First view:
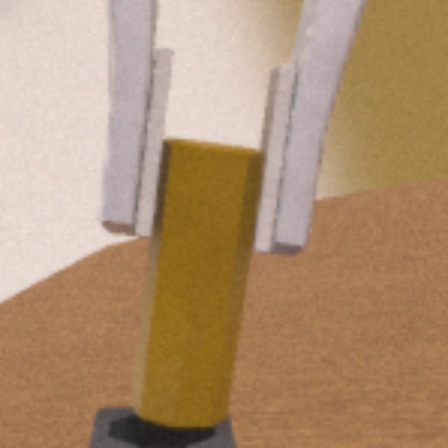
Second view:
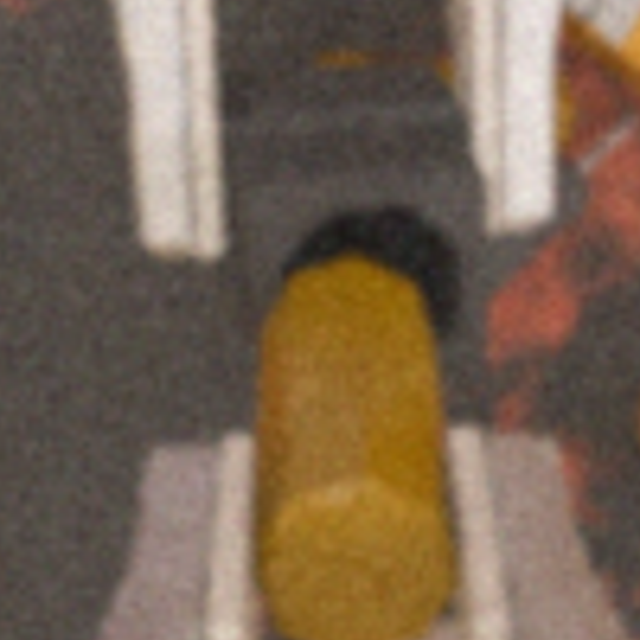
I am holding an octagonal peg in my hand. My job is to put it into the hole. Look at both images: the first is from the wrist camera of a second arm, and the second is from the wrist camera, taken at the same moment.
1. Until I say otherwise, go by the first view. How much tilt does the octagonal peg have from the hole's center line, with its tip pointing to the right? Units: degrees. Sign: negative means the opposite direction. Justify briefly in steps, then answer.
Tip at (177, 415)
30 mm back along its center line: (202, 228)
If it were straight, that would be at (178, 226)
The difference has a component of 23.8 px to the right
At about 6.68 px/mm, that's 23.8 / 6.68 = 3.6 mm
Its rear end leans asin(3.6 / 30) = 7° that way, so its tip points to the left
Final answer: -7
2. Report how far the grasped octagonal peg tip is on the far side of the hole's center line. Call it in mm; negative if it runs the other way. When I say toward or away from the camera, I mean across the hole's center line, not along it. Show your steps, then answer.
The first view: tip at (177, 415), hole at (162, 428)
The second view: tip at (348, 332), hole at (372, 291)
Let g be the gap along the axis, d the offset away from the first view's camera, and s the offset to the right in the first view
s ≈ 2.4 mm
In the first view it looks 2.1 mm out along the axis: 0.94 g + 0.33 d = 2.1
In the second view it looks 2.8 mm out along the axis: 0.41 g + 0.87 d - 0.28 s = 2.8
Solving: g = 1.0 mm, d = 3.5 mm
Final answer: 3.5
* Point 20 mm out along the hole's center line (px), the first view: (162, 302)
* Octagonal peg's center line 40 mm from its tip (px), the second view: (356, 557)
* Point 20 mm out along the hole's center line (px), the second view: (407, 386)
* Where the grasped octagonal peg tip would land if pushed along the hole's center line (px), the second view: (347, 328)
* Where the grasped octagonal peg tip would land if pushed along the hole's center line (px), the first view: (177, 421)
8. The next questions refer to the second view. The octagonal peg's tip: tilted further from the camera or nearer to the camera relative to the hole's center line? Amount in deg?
Further, 2 deg
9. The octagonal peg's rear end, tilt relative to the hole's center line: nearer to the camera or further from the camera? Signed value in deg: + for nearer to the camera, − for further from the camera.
2
